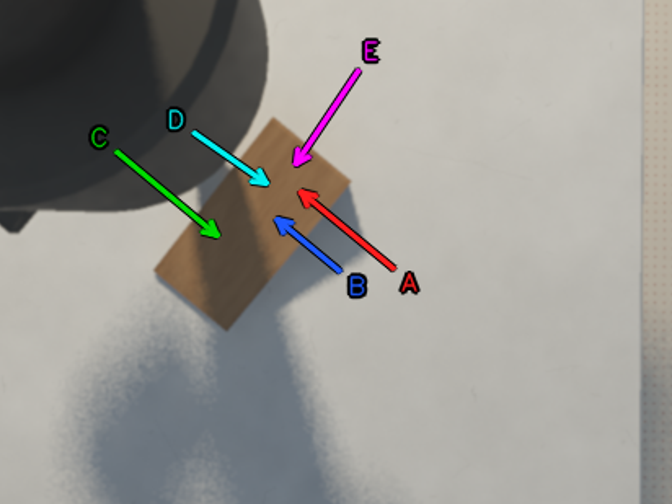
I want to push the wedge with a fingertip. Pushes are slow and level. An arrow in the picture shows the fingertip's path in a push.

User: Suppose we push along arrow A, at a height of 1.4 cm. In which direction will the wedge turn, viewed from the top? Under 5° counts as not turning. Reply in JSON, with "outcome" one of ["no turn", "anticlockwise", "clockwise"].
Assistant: {"outcome": "anticlockwise"}
